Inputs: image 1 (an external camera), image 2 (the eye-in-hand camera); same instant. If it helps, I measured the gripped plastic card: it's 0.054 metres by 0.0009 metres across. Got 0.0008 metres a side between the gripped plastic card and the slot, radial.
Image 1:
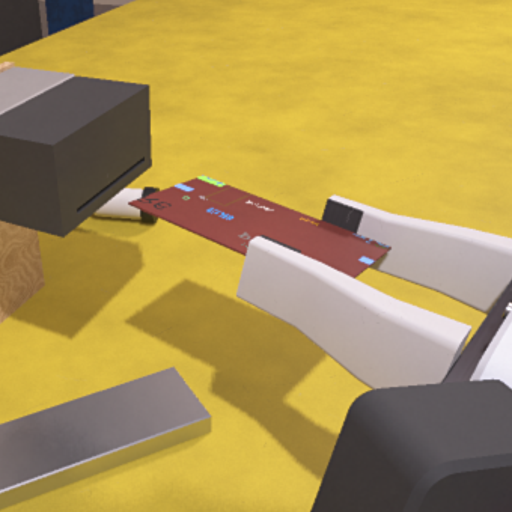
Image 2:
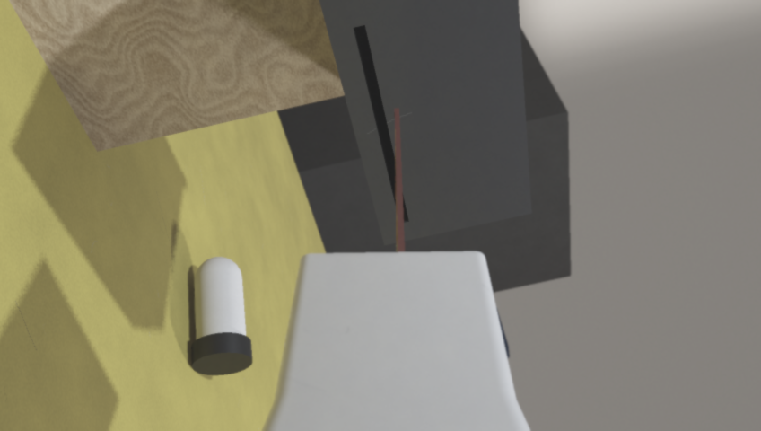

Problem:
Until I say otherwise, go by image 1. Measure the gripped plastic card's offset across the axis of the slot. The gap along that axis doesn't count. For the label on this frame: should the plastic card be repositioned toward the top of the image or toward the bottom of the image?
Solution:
Bottom

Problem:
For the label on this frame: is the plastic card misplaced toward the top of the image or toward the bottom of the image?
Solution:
Top

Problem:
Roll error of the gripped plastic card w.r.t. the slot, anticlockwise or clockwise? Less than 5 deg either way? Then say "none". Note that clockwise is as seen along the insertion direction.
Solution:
Clockwise

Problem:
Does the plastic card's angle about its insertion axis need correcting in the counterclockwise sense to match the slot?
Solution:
Yes.

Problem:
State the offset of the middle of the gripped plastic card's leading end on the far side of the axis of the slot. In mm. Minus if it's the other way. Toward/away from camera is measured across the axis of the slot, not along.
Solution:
6.6

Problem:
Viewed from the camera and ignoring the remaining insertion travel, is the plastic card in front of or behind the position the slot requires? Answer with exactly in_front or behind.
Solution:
behind

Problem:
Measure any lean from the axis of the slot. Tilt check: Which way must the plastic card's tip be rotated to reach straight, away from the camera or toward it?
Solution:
The tip must be rotated 6° toward the camera.

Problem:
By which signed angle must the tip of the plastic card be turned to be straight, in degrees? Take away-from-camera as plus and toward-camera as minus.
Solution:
-6°

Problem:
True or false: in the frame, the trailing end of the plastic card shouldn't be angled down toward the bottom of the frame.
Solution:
True

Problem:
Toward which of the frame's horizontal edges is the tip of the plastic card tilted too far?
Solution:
Toward the top edge
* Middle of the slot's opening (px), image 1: [113, 183]
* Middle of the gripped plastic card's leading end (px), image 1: [167, 188]
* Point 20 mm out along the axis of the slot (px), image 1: [154, 192]
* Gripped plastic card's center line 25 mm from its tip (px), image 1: [218, 209]
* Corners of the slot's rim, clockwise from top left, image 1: [76, 209], [144, 156], [144, 161], [77, 214]
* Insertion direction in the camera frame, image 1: [-0.85, -0.23, 0.48]
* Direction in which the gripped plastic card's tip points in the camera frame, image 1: [-0.75, -0.38, 0.53]
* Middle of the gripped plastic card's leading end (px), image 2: [397, 225]
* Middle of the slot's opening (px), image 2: [384, 135]
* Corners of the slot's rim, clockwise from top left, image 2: [353, 27], [365, 24], [409, 221], [399, 223]
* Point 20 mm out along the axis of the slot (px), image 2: [395, 192]
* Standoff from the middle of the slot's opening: 22.3 mm
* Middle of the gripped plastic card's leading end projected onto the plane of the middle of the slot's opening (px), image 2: [385, 160]
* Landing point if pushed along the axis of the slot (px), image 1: [121, 179]

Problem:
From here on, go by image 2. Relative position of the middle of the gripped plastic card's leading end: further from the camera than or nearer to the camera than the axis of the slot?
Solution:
Further
